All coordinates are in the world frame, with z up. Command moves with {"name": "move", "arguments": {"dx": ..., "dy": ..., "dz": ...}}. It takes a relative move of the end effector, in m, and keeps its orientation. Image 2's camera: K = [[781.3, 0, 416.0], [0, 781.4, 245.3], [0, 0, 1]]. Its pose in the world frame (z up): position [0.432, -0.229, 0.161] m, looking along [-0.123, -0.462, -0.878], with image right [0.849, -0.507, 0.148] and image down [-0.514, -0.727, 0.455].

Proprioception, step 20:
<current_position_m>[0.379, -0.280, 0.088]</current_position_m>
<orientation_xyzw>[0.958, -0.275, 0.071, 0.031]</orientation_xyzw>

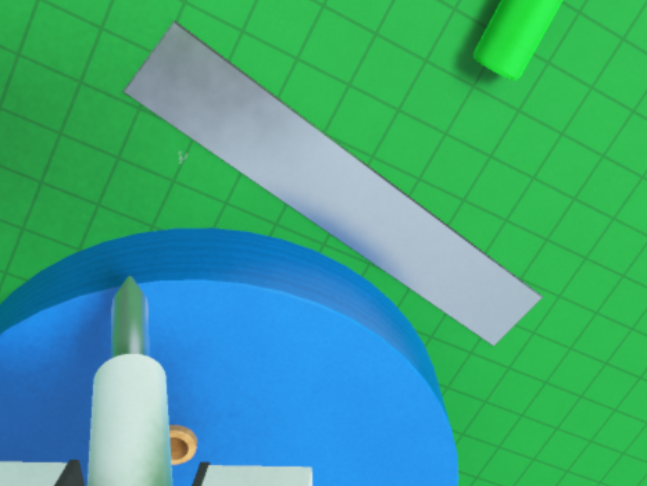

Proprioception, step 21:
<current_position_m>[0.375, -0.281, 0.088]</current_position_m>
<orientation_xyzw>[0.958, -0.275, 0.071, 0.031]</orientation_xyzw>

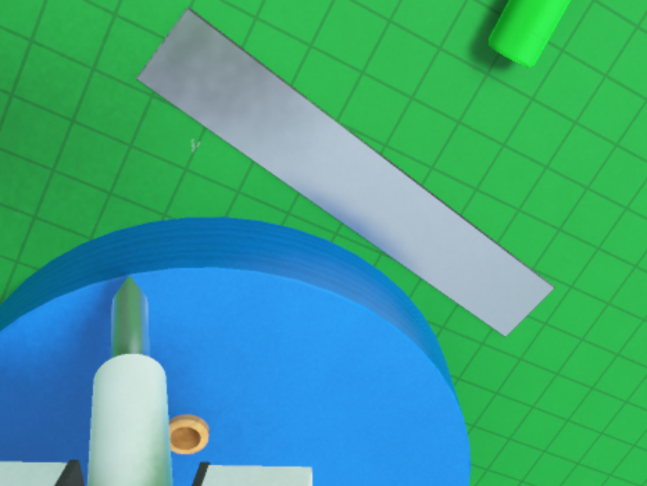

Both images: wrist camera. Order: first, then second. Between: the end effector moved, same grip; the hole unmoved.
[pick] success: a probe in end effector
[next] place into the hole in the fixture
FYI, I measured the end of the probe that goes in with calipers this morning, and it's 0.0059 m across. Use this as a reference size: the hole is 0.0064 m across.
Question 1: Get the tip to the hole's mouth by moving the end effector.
{"name": "move", "arguments": {"dx": -0.017, "dy": -0.037, "dz": -0.001}}
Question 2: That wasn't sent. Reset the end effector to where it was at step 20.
{"name": "move", "arguments": {"dx": 0.004, "dy": 0.001, "dz": 0.000}}
